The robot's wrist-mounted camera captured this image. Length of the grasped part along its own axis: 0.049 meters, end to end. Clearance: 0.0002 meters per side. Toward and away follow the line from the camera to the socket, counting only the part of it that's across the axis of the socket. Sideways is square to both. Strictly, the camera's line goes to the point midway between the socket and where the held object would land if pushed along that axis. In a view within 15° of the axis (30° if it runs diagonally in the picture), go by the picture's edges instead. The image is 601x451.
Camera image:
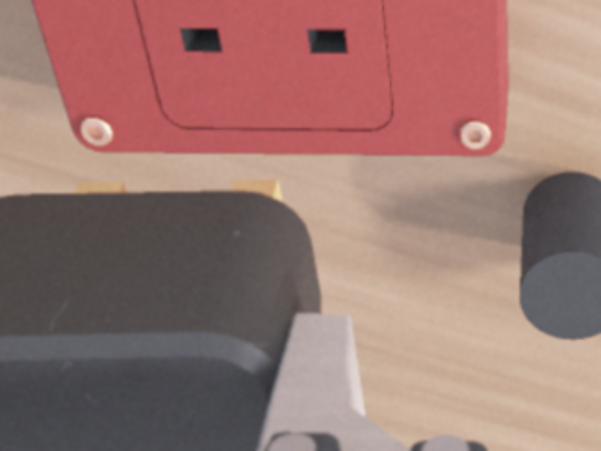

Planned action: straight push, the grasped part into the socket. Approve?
No. Tilt the grasped part's tail end 4 degrees left, pivoting on its tip. Move the grasped part 1.3 mm right and 4.3 mm towards the camera. Then push it straight in.
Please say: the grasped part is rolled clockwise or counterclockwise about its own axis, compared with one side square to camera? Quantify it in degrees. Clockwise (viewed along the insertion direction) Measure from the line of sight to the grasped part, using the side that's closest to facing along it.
27 degrees counterclockwise
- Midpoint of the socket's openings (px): [264, 40]
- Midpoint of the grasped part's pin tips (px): [182, 190]
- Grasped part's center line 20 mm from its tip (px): [153, 275]
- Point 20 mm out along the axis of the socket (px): [239, 92]
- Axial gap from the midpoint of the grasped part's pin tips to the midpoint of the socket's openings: 45.4 mm
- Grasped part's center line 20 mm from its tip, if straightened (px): [144, 269]
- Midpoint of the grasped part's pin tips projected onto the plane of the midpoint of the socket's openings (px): [247, 56]
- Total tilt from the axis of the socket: 4 degrees
